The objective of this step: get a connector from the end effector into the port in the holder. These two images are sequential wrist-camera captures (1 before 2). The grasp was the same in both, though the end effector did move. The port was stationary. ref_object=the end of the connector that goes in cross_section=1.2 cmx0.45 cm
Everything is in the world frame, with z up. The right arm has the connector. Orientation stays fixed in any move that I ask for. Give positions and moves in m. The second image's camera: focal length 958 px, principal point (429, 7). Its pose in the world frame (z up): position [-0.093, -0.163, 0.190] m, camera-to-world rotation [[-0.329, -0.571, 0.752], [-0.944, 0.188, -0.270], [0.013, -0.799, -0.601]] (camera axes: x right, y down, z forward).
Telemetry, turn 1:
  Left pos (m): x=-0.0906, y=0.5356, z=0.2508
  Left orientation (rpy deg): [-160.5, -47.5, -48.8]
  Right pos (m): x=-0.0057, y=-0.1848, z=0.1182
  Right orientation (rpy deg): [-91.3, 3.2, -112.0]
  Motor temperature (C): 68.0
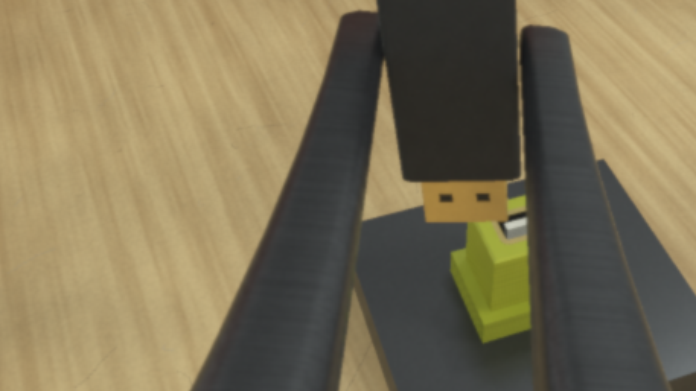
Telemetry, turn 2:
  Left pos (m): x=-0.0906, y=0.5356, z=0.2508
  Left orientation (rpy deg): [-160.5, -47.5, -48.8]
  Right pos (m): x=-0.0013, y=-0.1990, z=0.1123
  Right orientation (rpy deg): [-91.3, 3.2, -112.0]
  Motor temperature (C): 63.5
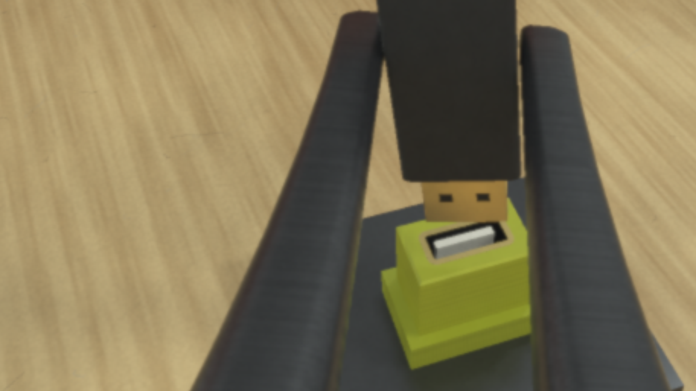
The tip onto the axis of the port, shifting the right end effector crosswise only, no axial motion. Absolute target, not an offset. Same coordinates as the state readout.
x=0.0013, y=-0.2003, z=0.1123
